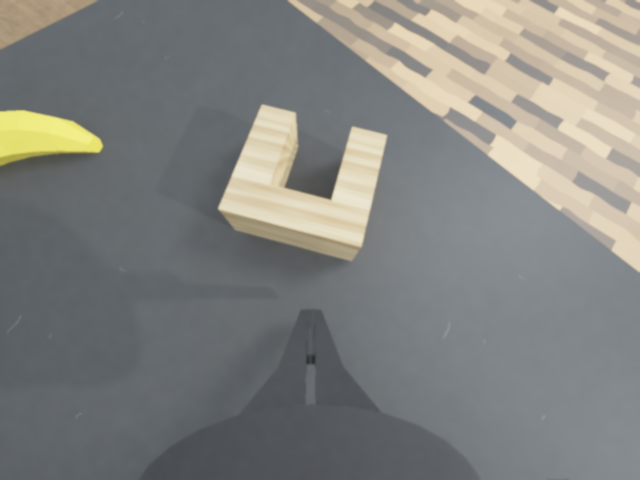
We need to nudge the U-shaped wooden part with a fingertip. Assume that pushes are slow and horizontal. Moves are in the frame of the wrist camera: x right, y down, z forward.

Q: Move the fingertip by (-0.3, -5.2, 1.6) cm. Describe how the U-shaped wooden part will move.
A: It slides along with almost no turn.

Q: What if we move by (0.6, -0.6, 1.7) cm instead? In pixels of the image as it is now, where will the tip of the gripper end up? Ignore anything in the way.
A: (322, 294)

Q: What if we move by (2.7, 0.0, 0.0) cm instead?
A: (362, 313)

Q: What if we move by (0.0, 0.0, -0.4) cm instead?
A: (310, 315)
